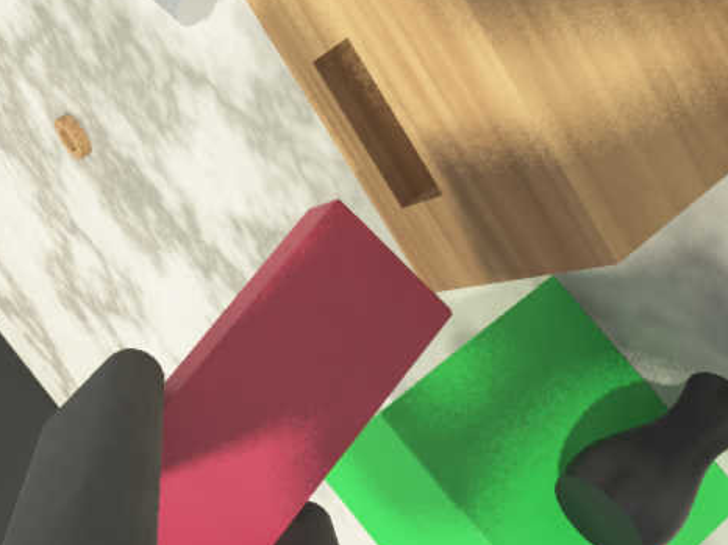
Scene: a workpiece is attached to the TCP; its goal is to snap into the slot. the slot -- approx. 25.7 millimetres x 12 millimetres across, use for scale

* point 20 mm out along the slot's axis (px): (271, 201)
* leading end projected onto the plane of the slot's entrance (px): (435, 218)
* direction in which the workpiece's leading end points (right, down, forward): [0.63, -0.76, 0.18]
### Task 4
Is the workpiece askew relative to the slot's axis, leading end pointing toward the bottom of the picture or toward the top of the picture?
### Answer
up
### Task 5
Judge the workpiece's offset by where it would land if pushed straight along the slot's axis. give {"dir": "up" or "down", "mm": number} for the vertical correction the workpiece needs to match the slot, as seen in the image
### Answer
{"dir": "up", "mm": 16}
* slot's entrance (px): (376, 127)
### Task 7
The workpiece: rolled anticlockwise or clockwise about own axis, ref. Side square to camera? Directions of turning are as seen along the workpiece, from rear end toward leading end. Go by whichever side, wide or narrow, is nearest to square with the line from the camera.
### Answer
clockwise
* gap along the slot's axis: 11 mm
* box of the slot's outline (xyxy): [312, 37, 443, 208]
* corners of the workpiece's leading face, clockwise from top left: (314, 208), (340, 199), (450, 308), (420, 311)
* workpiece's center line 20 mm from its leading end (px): (297, 363)
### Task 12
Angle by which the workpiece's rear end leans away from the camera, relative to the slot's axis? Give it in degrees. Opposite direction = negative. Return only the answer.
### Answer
+4
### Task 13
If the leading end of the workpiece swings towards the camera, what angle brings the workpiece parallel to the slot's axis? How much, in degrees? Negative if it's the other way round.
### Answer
-4
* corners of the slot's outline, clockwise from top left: (312, 62), (347, 37), (443, 195), (402, 208)
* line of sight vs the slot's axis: 60 degrees
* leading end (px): (381, 258)
